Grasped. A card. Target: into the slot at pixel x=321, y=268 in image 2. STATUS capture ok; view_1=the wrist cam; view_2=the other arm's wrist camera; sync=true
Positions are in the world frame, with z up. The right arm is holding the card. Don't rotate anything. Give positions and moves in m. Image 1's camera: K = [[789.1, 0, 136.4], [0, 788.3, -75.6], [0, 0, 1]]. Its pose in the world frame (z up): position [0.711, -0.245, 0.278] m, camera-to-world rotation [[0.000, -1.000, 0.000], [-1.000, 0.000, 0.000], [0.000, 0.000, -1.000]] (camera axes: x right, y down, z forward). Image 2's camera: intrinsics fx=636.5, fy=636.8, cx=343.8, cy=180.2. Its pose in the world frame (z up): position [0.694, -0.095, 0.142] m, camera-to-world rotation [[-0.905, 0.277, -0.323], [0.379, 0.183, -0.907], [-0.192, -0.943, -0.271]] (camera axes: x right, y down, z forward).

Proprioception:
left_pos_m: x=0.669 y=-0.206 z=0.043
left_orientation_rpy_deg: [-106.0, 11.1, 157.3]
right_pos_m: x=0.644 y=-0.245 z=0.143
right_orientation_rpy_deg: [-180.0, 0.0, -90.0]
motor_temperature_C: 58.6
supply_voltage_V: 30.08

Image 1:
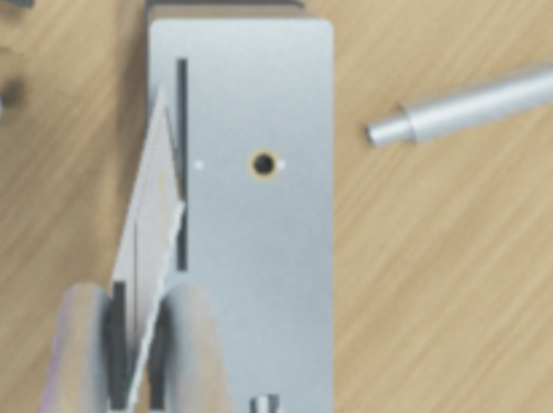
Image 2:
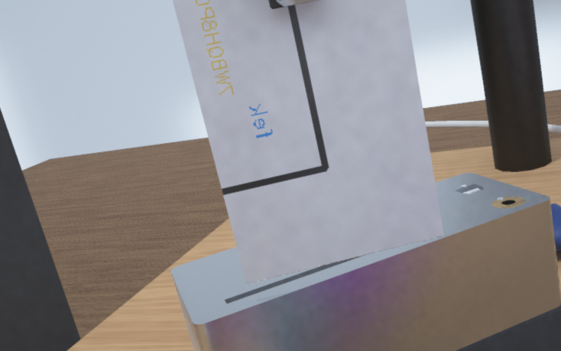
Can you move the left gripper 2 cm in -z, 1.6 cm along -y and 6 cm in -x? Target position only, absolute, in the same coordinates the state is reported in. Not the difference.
x=0.609 y=-0.222 z=0.023
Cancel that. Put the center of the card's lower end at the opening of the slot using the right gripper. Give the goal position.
x=0.648 y=-0.257 z=0.138
